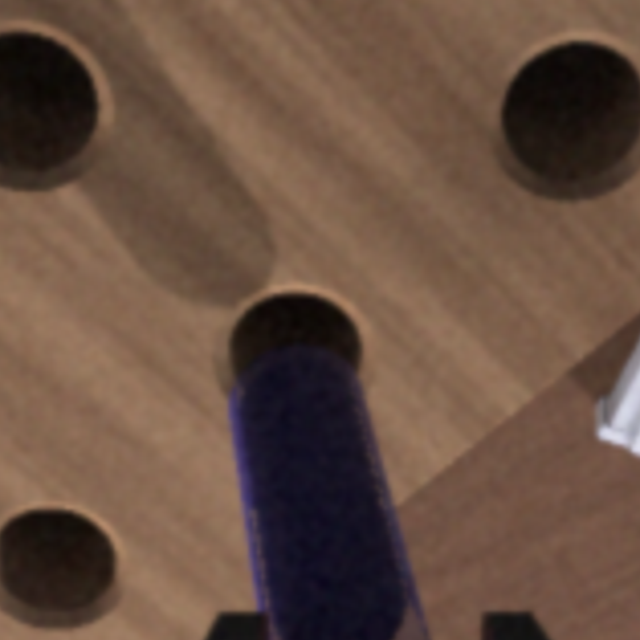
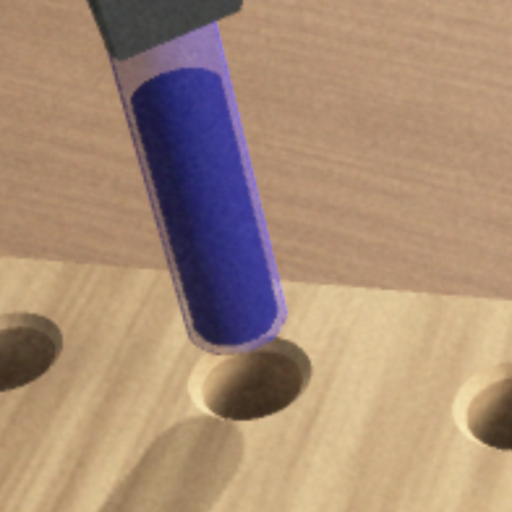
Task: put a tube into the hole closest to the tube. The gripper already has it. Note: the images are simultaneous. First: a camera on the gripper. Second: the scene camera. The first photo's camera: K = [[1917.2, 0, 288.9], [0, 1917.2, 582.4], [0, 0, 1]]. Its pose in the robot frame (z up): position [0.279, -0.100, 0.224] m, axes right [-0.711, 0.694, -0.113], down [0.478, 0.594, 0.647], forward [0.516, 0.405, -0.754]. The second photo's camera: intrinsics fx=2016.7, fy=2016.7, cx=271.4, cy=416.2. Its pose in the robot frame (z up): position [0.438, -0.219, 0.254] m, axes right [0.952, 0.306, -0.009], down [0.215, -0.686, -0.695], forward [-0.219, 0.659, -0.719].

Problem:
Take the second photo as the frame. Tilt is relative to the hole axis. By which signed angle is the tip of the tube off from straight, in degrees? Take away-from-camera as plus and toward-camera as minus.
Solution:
-5°
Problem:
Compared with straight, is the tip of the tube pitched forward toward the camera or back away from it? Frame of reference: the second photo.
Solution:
The tip is pitched forward toward the camera.
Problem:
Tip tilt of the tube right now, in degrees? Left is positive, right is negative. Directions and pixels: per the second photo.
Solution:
-2°
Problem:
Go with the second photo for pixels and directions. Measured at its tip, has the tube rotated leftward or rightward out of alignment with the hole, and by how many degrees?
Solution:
Rightward, 2°
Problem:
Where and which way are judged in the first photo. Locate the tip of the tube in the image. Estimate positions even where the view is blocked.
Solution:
(295, 401)
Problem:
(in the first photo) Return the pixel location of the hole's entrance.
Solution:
(295, 359)
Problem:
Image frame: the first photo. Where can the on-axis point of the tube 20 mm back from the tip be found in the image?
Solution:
(317, 505)
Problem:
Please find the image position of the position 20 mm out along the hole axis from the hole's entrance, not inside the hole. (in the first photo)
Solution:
(295, 455)
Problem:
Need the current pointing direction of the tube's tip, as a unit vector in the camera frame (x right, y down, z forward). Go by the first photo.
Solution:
[-0.10, -0.56, 0.82]
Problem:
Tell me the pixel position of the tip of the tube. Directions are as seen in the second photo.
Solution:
(238, 327)
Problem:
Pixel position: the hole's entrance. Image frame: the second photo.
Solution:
(249, 377)
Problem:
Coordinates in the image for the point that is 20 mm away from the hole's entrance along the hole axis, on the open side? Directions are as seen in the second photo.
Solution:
(225, 266)
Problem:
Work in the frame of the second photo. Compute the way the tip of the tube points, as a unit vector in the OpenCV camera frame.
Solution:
[0.20, 0.77, 0.60]
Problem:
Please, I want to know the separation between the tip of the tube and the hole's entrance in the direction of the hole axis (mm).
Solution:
9.3
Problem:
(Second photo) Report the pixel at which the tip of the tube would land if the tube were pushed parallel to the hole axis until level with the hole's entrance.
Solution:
(249, 377)
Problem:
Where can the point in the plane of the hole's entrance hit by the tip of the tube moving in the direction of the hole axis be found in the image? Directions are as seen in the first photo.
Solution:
(295, 359)
